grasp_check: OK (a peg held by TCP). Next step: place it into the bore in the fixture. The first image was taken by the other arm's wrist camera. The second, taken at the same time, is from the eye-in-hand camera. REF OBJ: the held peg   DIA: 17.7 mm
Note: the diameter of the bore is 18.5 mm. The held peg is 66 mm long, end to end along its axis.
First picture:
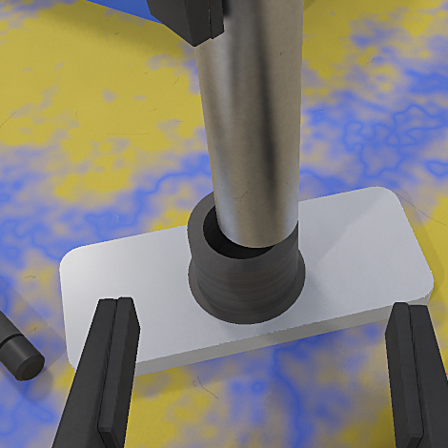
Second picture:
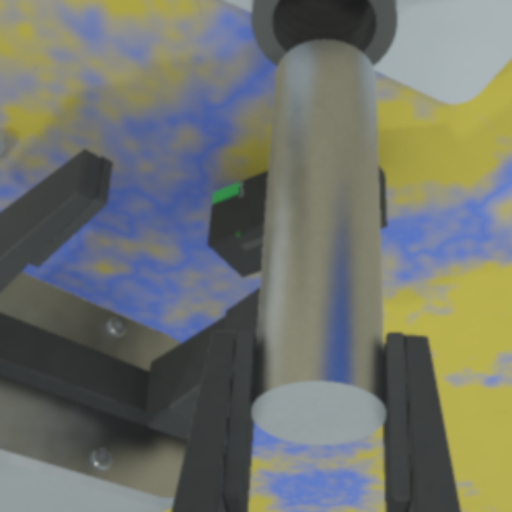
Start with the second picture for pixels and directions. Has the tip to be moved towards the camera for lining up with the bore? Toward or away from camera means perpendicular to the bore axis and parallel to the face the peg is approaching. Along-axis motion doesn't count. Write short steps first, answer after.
The second picture: tip at [325, 81], bore at [324, 24]
The first picture: tip at [257, 214], bore at [242, 226]
Let g be the gap along the axis, d the offset away from the second picture's camera, and s the offset to the right in the second picture
s ≈ 0.4 mm
In the second picture it looks 9.4 mm out along the axis: 0.6 g + 0.8 d = 9.4
In the first picture it looks 2.2 mm out along the axis: 0.61 g - 0.64 d + 0.48 s = 2.2
Solving: g = 8.7 mm, d = 5.2 mm
=> Yes
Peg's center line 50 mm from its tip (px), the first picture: [246, 18]
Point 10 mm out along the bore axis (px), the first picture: [240, 198]
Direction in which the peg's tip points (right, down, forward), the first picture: [0.02, 0.55, 0.83]
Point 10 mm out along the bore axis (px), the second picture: [323, 61]
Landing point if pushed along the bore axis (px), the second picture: [326, 48]
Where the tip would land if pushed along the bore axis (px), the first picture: [258, 238]
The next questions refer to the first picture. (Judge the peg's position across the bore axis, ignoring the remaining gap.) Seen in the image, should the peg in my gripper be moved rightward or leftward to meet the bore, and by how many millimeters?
Leftward, 3.5 mm
